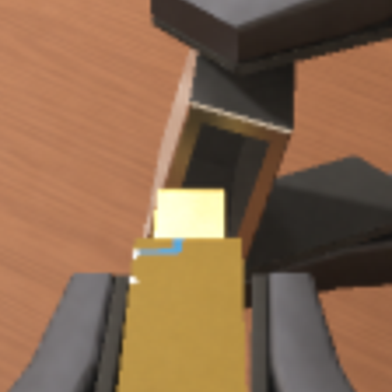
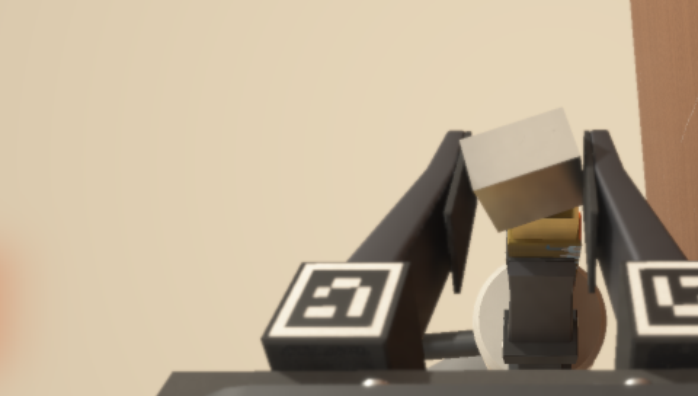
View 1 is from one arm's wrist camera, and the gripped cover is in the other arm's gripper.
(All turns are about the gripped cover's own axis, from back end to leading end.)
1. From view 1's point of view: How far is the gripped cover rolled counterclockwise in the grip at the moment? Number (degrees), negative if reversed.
-17

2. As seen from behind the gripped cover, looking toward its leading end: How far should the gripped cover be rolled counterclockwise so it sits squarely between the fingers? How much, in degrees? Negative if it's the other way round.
-17

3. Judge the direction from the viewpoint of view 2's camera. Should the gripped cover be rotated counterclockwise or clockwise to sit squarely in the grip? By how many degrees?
clockwise, 17 degrees

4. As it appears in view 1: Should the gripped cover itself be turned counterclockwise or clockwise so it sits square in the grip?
counterclockwise
